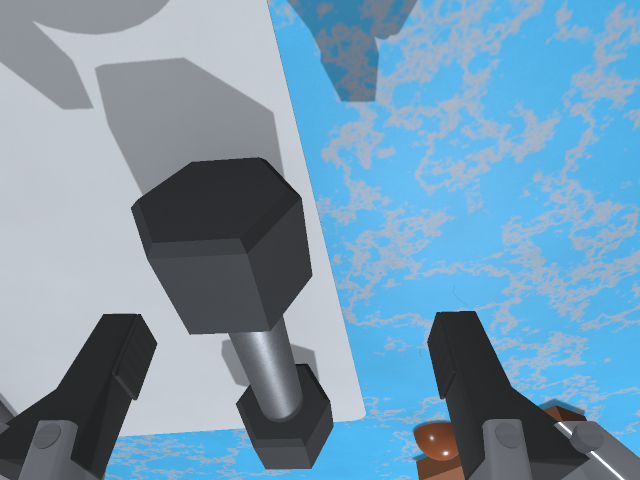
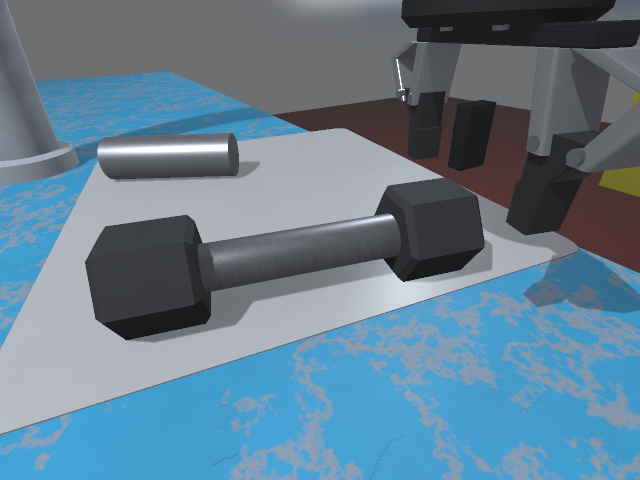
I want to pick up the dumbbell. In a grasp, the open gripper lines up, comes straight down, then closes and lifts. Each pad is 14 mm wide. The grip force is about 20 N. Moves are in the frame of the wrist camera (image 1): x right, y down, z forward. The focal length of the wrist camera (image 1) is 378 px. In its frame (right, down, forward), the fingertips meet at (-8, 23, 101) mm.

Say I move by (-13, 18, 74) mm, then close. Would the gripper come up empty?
No

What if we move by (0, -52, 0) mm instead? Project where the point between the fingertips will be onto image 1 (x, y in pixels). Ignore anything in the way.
(289, 131)

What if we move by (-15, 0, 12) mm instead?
(243, 318)
